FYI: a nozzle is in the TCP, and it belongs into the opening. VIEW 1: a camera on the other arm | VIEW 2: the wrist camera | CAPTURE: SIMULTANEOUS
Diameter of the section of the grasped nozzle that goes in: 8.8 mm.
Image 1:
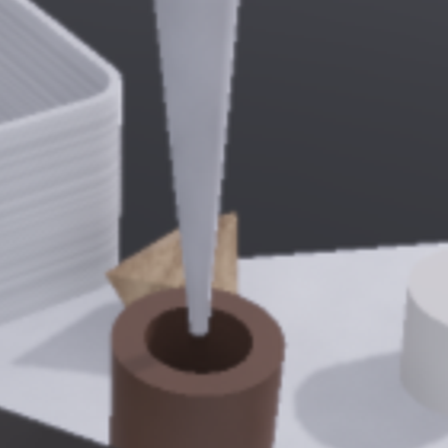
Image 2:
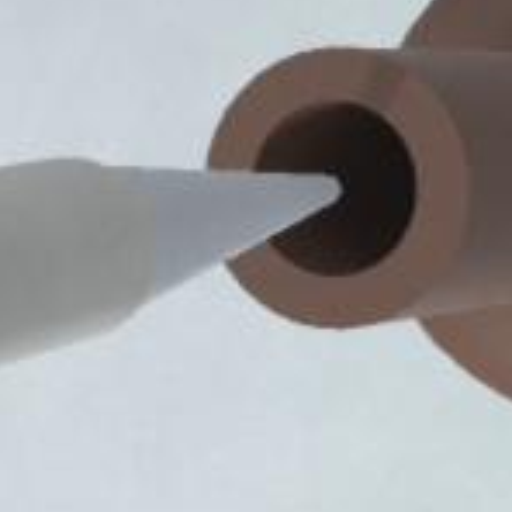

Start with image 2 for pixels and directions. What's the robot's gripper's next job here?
Tilt the nozzle's tail end 3 deg up in the image and 5 deg farther from the camera, pivoting on its tip. Then push it straight in.
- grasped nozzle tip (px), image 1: [198, 330]
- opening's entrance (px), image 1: [198, 339]
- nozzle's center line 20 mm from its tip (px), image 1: [197, 152]
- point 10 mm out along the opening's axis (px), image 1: [203, 259]
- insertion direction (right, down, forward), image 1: [-0.09, 0.70, 0.71]
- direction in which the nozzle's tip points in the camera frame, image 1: [-0.03, 0.75, 0.66]
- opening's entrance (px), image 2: [333, 188]
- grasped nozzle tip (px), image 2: [327, 189]
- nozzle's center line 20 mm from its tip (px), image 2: [223, 213]
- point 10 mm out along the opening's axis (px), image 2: [270, 192]
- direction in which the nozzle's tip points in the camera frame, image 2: [0.46, -0.10, 0.88]
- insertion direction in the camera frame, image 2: [0.54, -0.05, 0.84]
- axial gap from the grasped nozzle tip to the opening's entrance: 1.1 mm
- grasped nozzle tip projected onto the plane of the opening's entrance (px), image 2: [333, 188]
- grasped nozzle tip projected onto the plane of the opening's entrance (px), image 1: [198, 338]
